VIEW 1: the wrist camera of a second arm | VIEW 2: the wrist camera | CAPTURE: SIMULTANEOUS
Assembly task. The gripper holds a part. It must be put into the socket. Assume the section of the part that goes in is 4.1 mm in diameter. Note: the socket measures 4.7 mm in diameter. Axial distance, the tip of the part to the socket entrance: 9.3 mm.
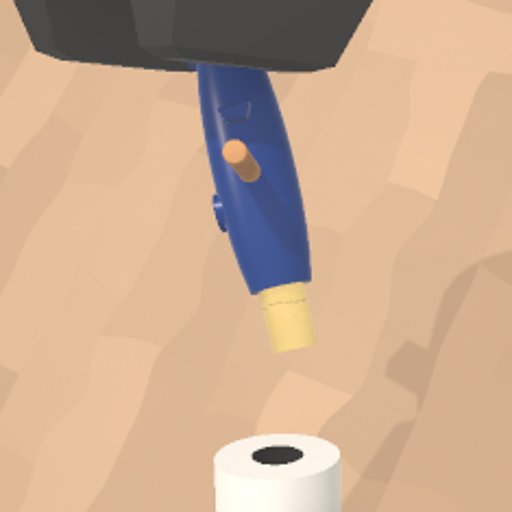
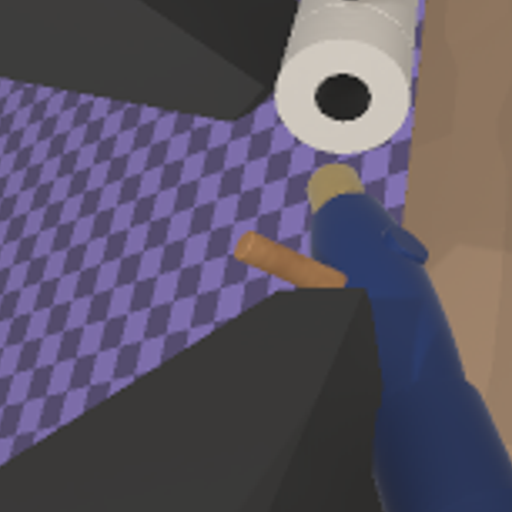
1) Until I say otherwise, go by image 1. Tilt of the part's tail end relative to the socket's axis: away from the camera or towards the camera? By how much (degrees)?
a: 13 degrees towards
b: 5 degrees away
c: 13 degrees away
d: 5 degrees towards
c
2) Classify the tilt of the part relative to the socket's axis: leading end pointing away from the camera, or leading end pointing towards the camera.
Towards
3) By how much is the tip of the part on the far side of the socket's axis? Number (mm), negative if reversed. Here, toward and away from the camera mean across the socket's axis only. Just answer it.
+1
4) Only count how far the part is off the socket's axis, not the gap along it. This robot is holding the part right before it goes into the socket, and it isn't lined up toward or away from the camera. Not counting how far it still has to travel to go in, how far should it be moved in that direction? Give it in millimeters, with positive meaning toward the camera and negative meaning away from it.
+1 mm
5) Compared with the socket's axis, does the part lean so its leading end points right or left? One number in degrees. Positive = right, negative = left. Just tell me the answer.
+11
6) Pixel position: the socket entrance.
[277, 455]
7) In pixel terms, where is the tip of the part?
[295, 348]
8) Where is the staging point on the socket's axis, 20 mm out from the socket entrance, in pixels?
[270, 230]
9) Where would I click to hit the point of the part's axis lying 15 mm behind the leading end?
[257, 186]
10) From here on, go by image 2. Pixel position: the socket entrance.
[343, 97]
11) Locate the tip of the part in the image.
[332, 185]
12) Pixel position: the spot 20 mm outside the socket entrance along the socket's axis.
[315, 247]
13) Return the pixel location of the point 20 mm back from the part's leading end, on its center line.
[396, 349]
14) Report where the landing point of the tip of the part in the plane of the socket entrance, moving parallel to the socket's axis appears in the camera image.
[344, 121]
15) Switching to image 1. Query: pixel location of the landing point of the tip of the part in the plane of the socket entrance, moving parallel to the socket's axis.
[298, 448]
